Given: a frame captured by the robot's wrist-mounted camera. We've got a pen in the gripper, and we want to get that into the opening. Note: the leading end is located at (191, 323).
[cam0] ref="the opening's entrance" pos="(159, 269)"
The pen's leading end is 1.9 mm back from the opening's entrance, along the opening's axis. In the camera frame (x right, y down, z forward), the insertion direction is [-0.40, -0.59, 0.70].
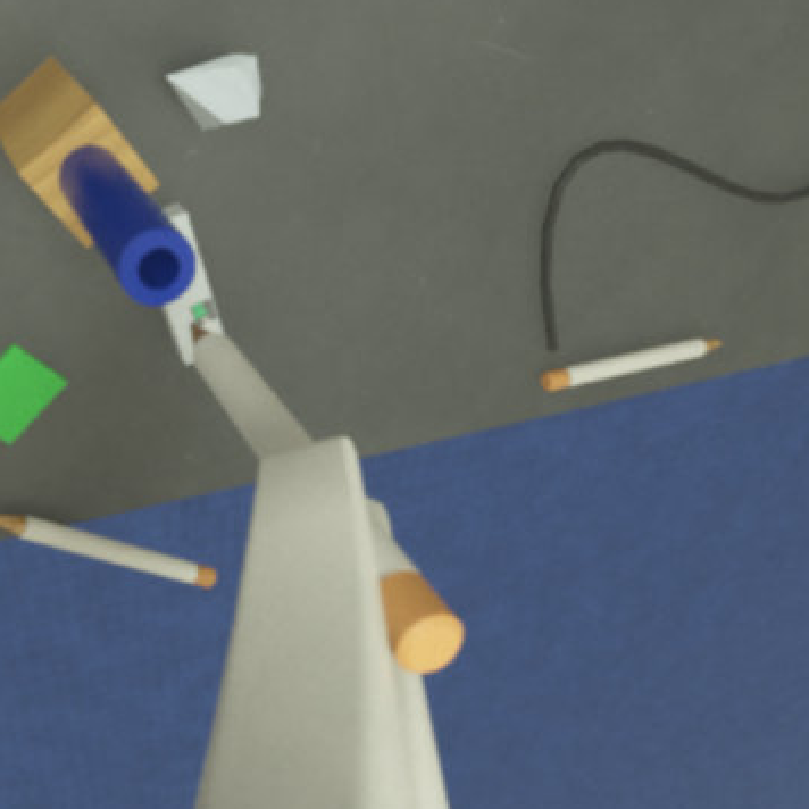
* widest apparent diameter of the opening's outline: 44 px
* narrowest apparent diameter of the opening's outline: 40 px
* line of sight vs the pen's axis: 25°
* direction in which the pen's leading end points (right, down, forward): [-0.34, -0.52, 0.78]
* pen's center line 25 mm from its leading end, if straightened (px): (231, 378)
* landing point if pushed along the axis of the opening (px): (188, 320)

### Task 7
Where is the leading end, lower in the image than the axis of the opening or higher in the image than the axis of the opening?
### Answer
lower

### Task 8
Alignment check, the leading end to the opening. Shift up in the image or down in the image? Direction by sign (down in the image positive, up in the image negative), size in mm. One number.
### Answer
-13.1

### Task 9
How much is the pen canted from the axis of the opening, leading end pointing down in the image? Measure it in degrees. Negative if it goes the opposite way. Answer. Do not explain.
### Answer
+6

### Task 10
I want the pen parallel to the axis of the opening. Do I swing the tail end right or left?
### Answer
right

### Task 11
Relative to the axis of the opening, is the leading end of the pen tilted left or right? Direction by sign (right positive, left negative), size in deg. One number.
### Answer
+3
